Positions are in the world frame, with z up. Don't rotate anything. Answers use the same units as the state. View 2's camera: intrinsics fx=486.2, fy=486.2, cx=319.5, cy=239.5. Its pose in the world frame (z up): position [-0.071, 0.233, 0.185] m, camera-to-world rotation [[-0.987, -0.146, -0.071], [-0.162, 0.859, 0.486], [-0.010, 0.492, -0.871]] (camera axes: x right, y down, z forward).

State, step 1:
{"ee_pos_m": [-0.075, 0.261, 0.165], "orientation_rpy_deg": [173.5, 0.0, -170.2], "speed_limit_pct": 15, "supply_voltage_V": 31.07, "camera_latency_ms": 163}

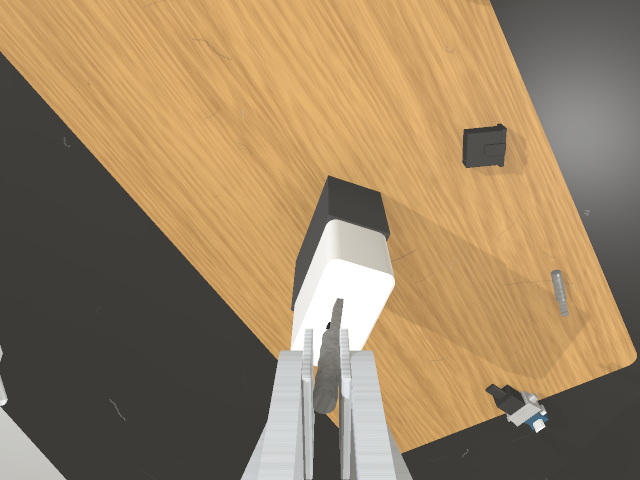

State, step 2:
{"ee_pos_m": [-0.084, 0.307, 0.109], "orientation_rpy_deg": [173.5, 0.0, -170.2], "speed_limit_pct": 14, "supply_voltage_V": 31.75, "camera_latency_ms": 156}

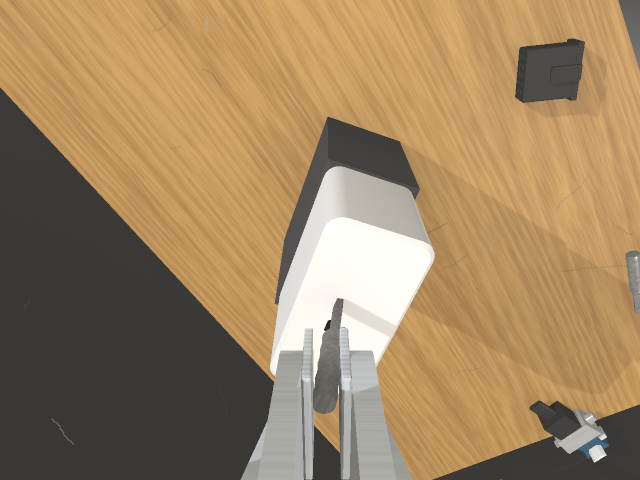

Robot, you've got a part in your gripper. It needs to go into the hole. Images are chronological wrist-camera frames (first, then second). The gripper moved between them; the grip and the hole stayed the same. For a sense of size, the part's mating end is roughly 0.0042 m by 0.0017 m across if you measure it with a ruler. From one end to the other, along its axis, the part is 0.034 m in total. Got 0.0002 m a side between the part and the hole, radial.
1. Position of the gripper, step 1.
[-0.075, 0.261, 0.165]

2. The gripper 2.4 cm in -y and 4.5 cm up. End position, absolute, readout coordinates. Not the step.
[-0.084, 0.283, 0.154]
